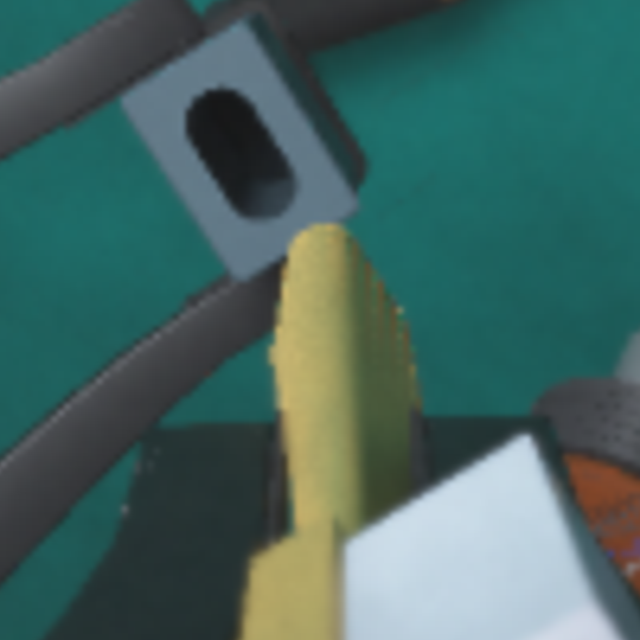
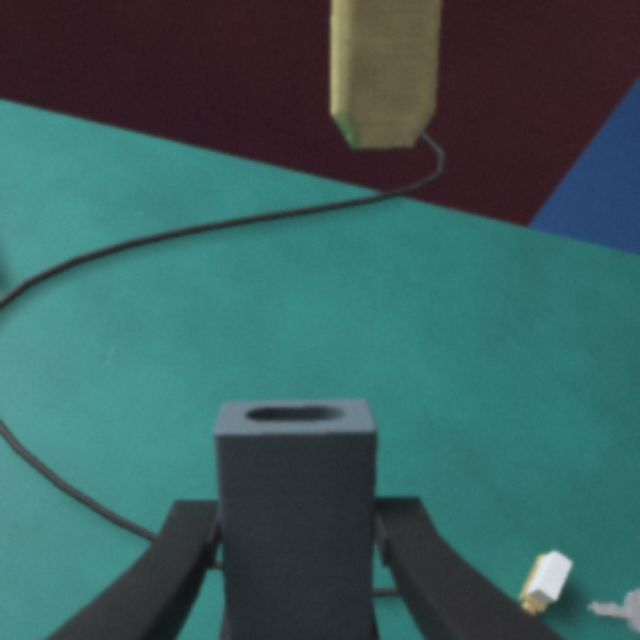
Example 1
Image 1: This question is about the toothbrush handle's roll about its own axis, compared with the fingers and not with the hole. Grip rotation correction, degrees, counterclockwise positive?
-31°
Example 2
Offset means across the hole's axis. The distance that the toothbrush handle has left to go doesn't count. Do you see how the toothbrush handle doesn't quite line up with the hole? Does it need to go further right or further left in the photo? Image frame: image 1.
It needs to go further left.
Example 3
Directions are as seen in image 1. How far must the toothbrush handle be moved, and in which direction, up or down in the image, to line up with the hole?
8 mm up
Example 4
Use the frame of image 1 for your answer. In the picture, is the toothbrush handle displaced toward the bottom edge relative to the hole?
Yes
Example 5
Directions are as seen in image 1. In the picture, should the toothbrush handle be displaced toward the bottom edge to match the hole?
No
